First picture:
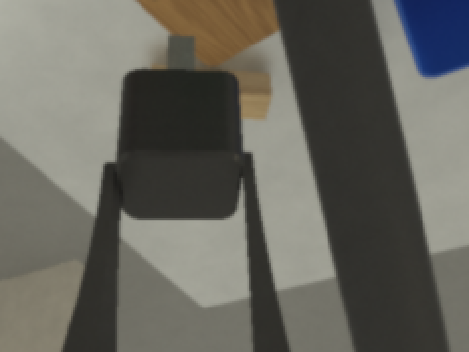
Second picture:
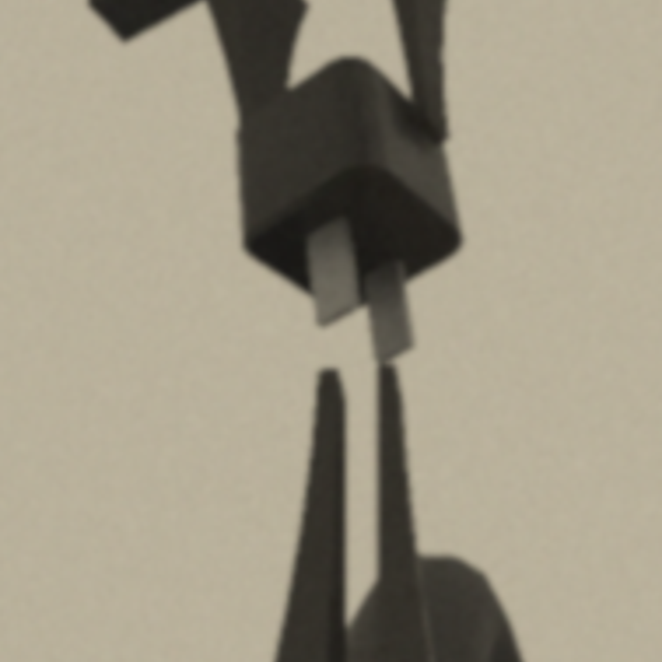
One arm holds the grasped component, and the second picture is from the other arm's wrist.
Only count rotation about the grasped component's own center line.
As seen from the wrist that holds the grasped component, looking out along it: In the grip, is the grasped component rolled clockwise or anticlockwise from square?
clockwise
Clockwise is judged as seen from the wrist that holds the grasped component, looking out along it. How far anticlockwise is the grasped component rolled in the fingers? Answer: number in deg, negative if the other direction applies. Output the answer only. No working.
-8
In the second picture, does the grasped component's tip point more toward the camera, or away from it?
toward
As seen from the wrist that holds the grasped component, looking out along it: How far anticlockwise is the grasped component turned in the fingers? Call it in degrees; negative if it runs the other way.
-8
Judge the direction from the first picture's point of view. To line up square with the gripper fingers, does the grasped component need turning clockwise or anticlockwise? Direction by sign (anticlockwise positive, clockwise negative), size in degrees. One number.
+8
